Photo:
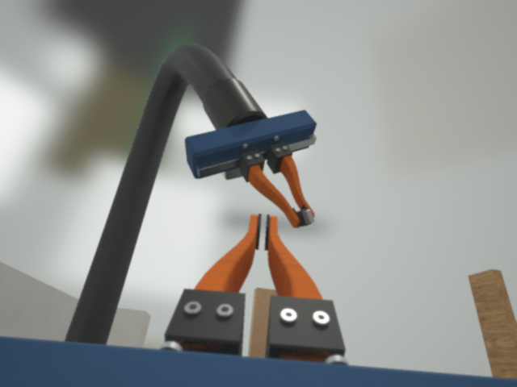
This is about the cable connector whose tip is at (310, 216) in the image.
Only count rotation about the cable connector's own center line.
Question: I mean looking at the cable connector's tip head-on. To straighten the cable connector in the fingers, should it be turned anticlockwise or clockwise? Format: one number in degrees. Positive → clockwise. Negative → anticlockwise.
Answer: 0
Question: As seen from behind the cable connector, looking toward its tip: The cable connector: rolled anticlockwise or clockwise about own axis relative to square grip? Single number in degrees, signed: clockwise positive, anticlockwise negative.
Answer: 0
